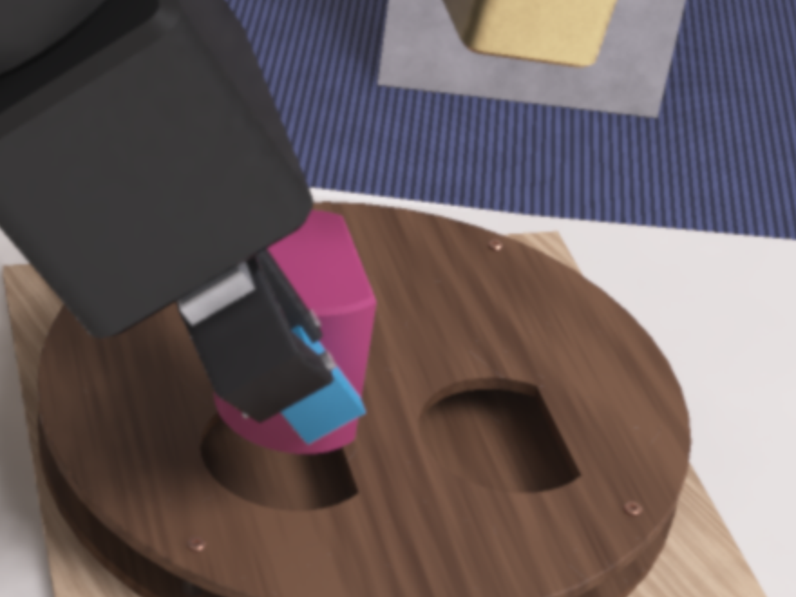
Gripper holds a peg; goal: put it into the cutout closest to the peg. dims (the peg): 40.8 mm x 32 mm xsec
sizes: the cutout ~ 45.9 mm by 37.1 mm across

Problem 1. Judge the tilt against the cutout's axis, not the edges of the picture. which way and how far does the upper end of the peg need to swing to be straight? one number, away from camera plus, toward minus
+2°

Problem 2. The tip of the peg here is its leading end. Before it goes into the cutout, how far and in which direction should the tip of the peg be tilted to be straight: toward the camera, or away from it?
2° toward the camera

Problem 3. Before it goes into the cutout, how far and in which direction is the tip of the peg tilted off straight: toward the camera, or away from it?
2° away from the camera

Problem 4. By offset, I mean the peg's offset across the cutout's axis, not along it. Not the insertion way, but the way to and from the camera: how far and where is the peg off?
2.1 mm too far from the camera
